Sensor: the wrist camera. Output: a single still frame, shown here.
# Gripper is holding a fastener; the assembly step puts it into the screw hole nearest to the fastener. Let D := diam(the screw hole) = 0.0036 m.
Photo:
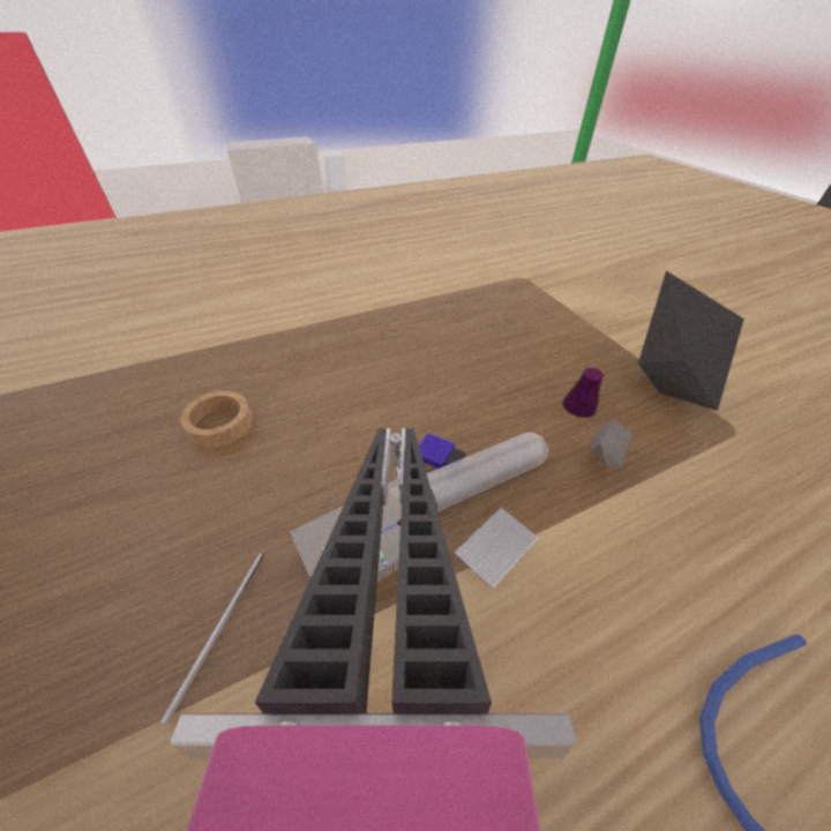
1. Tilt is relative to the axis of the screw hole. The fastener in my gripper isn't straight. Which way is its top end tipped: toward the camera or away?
Away from the camera.

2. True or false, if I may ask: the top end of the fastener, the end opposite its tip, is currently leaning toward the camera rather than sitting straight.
False

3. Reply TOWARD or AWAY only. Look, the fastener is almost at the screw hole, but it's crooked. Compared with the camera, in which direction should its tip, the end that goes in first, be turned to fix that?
AWAY

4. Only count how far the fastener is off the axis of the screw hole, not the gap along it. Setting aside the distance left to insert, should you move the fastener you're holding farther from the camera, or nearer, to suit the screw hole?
Nearer
